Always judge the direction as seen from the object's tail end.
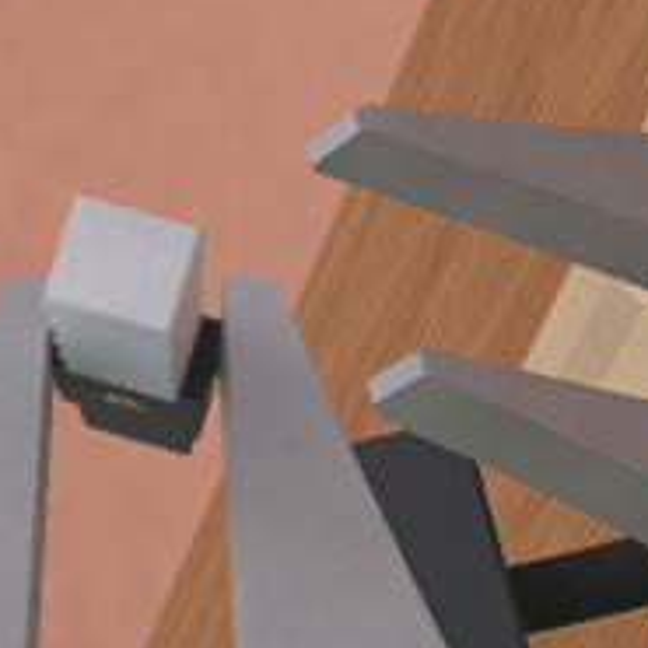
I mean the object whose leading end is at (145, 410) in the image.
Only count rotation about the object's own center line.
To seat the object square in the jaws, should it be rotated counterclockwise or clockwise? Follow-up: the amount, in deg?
17 deg counterclockwise
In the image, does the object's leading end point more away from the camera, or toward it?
Away
